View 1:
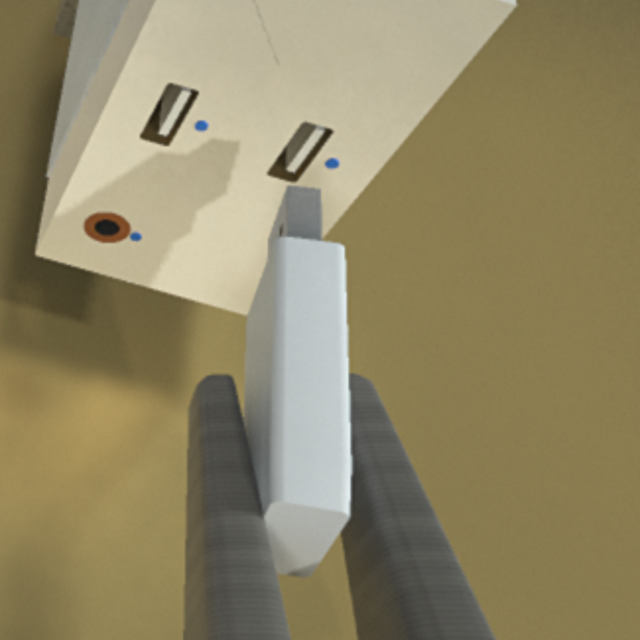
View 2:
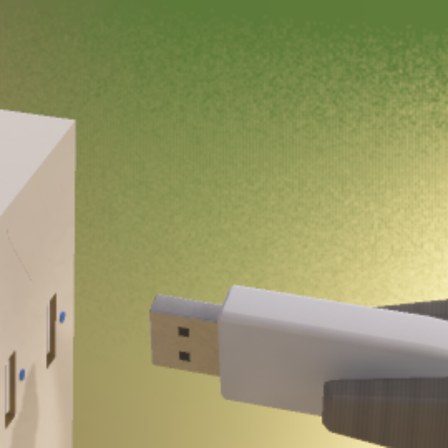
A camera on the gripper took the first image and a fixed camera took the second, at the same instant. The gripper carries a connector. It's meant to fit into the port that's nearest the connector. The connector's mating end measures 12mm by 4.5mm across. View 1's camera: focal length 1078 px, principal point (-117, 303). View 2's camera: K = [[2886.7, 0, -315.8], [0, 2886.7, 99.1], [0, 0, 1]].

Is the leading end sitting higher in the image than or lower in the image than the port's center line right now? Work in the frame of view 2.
higher
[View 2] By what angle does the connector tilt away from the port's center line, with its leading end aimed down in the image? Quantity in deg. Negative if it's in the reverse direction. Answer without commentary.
0
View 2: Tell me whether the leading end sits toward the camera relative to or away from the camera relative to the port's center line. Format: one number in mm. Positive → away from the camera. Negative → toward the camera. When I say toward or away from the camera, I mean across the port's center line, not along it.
-6.1
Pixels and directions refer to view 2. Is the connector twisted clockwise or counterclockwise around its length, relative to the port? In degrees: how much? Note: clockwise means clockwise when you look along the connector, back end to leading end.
counterclockwise, 13 degrees
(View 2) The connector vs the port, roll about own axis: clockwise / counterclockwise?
counterclockwise
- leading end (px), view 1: (293, 214)
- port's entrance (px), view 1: (299, 153)
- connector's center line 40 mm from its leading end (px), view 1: (292, 466)
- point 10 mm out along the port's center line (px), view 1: (299, 201)
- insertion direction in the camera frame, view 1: [0.22, -0.79, 0.57]
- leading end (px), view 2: (154, 329)
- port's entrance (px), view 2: (51, 331)
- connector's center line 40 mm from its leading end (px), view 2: (399, 371)
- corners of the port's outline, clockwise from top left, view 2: (56, 291), (55, 356), (46, 370), (46, 305)
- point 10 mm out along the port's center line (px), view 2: (108, 341)
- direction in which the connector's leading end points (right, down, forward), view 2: [-0.91, -0.13, 0.40]
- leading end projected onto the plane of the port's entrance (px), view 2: (44, 310)
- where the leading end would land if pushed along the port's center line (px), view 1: (294, 121)
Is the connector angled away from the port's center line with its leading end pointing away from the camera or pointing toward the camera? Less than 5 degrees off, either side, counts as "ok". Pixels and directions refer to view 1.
ok
